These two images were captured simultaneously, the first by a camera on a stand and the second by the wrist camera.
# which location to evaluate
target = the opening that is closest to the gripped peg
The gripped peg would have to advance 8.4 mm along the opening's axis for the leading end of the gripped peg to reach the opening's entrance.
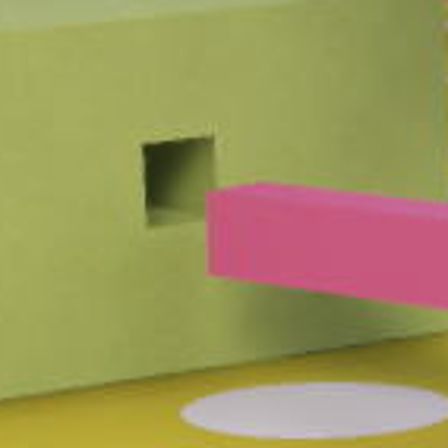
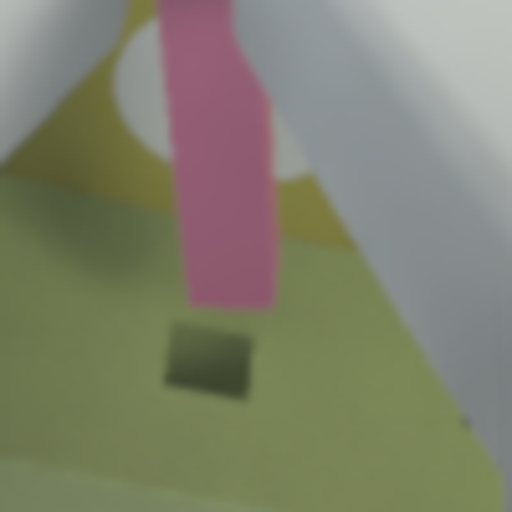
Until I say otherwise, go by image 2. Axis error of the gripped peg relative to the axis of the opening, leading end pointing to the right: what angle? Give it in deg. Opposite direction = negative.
+16

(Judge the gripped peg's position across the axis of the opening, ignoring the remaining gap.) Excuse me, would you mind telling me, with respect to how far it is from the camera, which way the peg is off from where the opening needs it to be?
Too far from the camera

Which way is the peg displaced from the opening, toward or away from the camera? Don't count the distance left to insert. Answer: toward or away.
away

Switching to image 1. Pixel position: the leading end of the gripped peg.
(234, 227)

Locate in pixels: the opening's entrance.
(180, 181)

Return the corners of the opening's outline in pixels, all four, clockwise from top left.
(142, 143), (214, 135), (218, 219), (146, 228)

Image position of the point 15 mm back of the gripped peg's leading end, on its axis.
(374, 246)

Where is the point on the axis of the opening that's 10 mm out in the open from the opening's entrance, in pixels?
(244, 193)

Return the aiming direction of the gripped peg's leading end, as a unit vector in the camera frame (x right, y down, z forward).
[-0.67, 0.01, 0.74]

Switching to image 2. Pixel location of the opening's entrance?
(209, 360)

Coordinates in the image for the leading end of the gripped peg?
(234, 278)

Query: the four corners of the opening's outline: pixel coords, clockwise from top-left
(171, 320), (253, 336), (248, 401), (163, 385)

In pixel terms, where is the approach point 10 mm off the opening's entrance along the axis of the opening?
(234, 294)

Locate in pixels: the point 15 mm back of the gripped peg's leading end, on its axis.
(224, 156)

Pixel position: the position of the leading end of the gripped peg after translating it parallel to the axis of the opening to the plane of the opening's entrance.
(213, 333)

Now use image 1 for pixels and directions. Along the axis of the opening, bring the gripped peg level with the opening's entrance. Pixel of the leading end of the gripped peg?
(181, 217)

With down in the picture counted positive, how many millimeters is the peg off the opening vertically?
3.1 mm

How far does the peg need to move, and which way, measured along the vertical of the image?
3.1 mm toward the top
